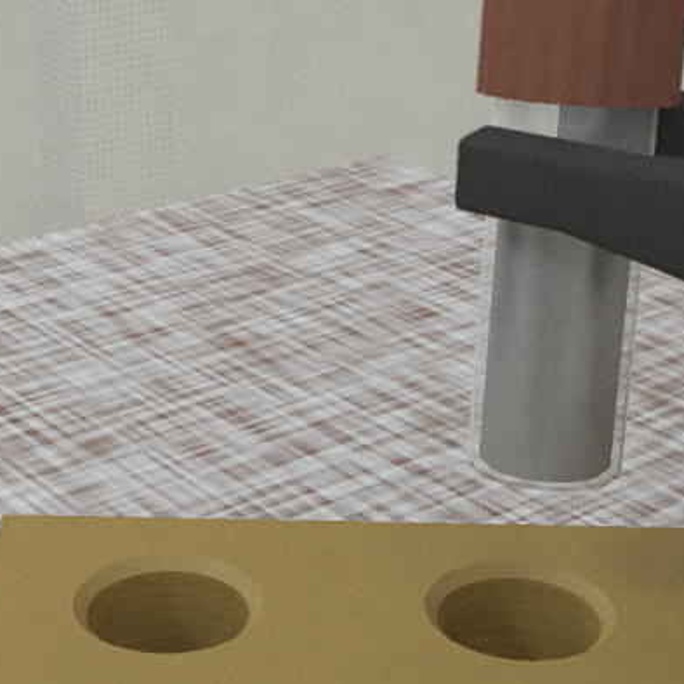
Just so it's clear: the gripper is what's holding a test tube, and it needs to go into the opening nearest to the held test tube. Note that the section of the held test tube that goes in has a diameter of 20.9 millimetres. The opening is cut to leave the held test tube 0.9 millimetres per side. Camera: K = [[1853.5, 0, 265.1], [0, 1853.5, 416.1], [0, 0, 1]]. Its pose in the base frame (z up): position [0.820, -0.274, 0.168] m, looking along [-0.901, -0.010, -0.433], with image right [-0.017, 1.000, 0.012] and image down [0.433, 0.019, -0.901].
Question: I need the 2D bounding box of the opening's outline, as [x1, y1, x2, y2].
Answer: [437, 567, 602, 653]
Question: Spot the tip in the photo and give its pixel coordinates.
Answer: (543, 470)
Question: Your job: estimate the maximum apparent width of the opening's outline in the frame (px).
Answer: 166 px
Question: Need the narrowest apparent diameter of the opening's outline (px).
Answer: 85 px
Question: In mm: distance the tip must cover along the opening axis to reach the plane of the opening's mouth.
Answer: 19 mm
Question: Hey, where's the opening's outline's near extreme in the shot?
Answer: (515, 652)
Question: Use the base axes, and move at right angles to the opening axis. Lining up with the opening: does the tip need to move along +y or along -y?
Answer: -y
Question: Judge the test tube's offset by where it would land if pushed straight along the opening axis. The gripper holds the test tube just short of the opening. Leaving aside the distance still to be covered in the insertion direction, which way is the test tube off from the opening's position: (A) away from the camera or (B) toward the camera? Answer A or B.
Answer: A
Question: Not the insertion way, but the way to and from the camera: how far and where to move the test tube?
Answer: 6 mm closer to the camera
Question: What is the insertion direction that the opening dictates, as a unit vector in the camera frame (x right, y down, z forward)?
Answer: [-0.01, 0.90, 0.43]
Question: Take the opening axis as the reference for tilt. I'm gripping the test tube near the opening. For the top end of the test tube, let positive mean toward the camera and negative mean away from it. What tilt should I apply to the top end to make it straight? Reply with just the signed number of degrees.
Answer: 11
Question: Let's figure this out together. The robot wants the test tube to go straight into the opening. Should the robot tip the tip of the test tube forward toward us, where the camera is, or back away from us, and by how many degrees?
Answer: Back away from us, 11 degrees.
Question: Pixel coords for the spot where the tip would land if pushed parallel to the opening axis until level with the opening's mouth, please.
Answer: (533, 588)
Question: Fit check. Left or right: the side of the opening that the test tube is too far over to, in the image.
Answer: Right
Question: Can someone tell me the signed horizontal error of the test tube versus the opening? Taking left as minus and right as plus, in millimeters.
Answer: +2 mm
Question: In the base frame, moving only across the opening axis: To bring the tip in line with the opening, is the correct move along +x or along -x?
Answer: +x
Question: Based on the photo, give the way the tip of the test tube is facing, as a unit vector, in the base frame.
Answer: [0.18, -0.03, -0.98]
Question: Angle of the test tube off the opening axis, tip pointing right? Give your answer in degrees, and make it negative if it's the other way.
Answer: 0
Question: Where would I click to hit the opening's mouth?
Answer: (519, 608)
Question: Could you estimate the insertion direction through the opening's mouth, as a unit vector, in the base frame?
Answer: [0.00, 0.00, -1.00]
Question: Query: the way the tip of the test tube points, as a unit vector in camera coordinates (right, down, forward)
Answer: [-0.05, 0.96, 0.26]
